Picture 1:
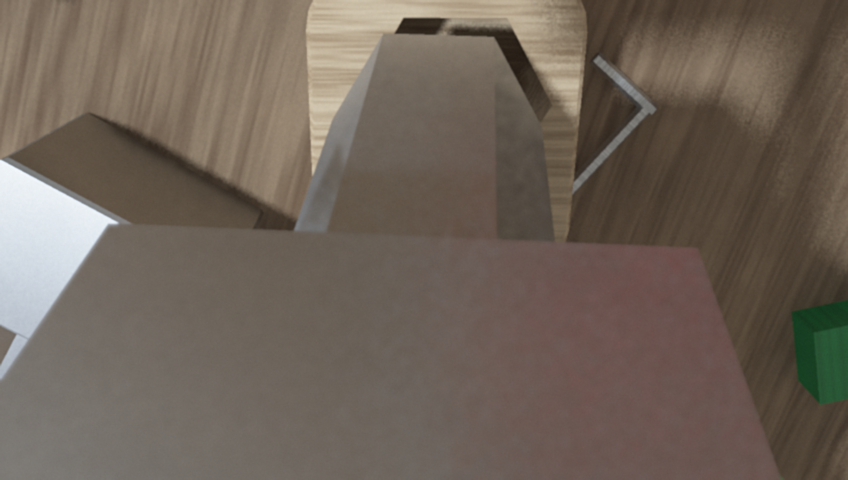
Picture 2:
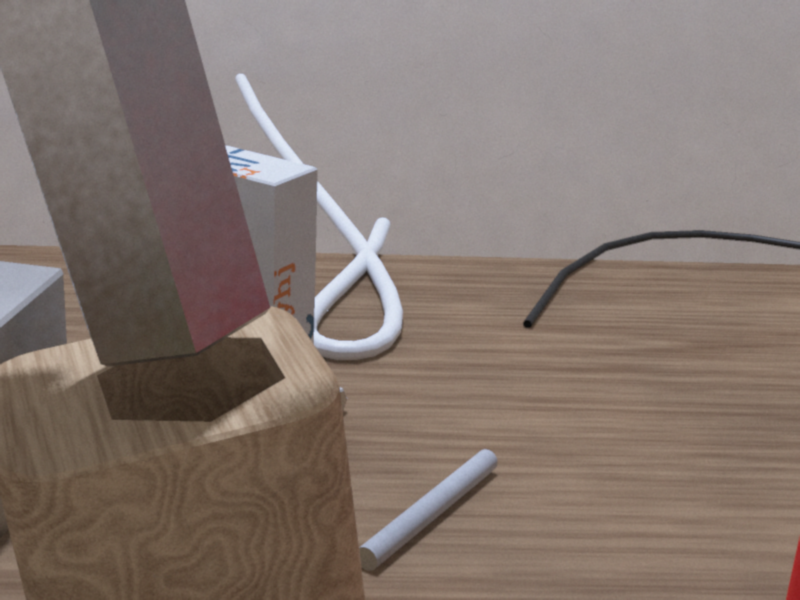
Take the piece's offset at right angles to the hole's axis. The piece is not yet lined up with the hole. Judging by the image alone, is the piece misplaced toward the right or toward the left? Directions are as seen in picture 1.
Toward the left
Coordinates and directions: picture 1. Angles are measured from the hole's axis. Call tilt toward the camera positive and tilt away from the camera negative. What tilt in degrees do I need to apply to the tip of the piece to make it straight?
-5°
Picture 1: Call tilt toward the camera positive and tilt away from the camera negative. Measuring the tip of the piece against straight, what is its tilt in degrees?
+5°
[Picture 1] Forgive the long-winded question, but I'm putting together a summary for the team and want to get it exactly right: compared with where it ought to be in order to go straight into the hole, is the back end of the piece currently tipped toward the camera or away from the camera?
Away
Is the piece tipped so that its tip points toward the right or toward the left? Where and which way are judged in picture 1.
Its tip points toward the right.
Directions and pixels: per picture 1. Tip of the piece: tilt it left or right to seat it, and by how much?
Left by 6°
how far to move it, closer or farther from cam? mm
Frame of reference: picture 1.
farther, 1 mm
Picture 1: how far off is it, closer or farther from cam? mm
closer, 1 mm
